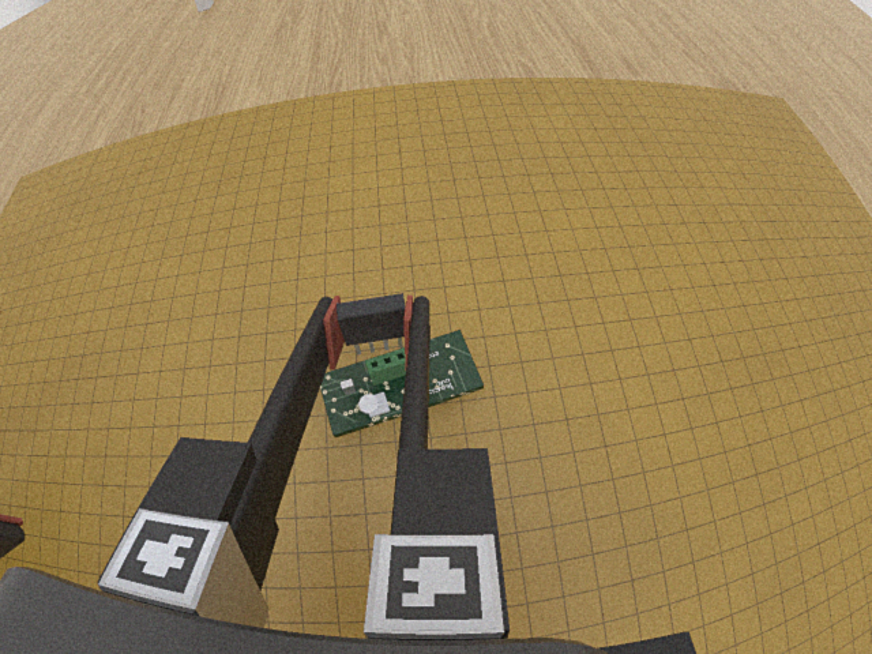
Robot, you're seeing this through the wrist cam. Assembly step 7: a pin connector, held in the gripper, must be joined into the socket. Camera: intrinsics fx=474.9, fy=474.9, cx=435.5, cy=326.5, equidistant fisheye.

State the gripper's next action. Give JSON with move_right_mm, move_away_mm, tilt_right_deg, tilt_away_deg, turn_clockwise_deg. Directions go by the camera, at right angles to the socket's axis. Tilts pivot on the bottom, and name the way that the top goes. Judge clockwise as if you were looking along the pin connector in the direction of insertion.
{"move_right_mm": 4.2, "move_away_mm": -1.6, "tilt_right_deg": -2, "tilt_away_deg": -2, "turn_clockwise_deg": -9}

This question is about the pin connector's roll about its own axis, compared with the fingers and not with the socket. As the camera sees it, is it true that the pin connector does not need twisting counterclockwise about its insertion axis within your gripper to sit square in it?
Yes
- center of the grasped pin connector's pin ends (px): [379, 349]
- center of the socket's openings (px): [394, 357]
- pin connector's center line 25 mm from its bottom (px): [371, 311]
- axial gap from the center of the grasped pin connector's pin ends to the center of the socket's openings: 6.4 mm
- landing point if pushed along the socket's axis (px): [381, 357]
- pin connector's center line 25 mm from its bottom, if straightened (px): [369, 314]
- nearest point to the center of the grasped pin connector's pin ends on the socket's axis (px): [392, 350]
